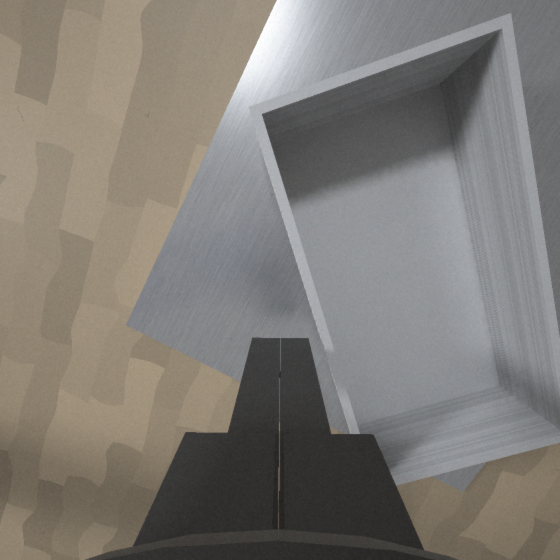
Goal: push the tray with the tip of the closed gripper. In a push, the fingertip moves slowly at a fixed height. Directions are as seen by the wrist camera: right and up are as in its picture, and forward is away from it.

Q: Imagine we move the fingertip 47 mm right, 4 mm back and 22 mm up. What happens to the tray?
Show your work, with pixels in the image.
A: The push goes from [280, 349] to [376, 306].
In the image, it goes mostly right.
The center of mass is at [401, 277]. Projected to the push's height, it's at [417, 285].
The push's line passes through the center of mass.
Pushing right, through the center of mass, slides it with almost no turn.
Answer: It slides along with almost no turn.
